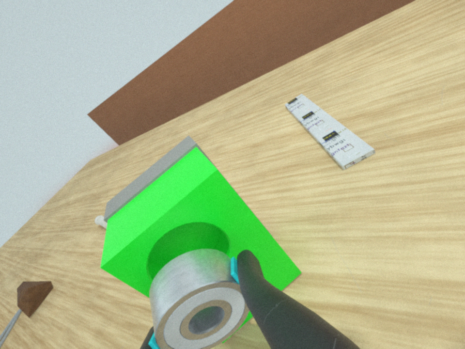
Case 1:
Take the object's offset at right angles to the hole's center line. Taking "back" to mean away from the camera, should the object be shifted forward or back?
forward

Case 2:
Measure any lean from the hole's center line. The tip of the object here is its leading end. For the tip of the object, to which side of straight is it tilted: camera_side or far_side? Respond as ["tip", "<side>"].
["tip", "camera_side"]

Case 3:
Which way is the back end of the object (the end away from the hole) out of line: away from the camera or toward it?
Away from the camera

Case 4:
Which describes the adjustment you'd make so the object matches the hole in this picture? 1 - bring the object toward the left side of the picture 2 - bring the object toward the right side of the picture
2

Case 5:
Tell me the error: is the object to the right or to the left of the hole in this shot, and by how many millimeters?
To the left, 1.9 millimeters
